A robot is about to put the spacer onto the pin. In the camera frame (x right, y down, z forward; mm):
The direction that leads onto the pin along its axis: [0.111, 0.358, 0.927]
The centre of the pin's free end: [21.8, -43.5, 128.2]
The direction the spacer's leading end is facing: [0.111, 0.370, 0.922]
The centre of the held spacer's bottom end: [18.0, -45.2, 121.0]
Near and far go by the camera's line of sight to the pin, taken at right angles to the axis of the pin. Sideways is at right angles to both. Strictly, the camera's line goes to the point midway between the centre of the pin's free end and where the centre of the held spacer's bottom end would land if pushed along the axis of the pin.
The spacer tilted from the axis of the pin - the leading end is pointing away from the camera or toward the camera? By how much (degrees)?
Toward, 0.8°
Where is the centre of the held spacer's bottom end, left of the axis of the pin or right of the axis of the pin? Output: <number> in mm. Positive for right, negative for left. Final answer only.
-3
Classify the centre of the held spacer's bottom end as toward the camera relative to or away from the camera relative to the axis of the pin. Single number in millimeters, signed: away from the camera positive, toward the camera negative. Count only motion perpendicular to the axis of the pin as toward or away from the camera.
-1
